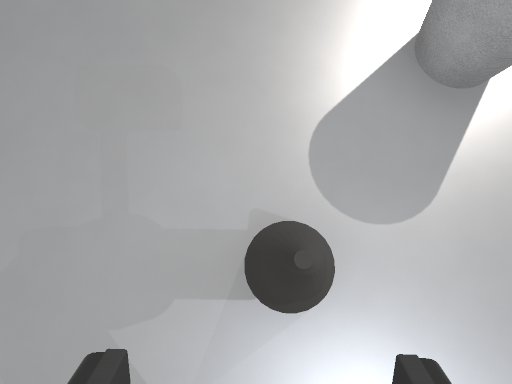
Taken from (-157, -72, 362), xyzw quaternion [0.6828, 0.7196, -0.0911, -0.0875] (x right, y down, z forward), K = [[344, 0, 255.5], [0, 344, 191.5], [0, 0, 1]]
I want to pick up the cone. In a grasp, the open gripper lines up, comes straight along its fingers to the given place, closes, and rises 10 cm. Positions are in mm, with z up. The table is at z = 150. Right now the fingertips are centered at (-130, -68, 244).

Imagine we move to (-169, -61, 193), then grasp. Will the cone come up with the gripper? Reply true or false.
true

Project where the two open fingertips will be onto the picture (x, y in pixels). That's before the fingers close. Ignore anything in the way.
(194, 255) and (364, 258)

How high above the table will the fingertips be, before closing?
43 mm

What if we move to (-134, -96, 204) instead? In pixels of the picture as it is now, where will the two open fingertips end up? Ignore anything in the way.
(101, 330) and (292, 333)

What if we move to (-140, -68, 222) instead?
(153, 325) and (369, 329)

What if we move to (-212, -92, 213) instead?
(128, 152) and (307, 155)

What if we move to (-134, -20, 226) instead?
(281, 351) and (507, 355)

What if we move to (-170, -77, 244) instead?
(122, 236) and (363, 241)

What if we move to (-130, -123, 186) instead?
(57, 330) and (229, 333)
